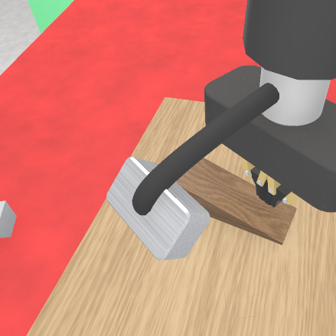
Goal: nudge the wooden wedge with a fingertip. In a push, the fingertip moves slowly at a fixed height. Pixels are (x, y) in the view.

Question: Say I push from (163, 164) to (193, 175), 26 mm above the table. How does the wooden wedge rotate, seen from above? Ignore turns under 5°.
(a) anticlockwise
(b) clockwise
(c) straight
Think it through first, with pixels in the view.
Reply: In the view, it goes mostly right.
The center of mass is at (219, 193). Projected to the push's height, it's at (219, 184).
The push's line passes through the center of mass.
Pushing right, through the center of mass, slides it with almost no turn.
Answer: c
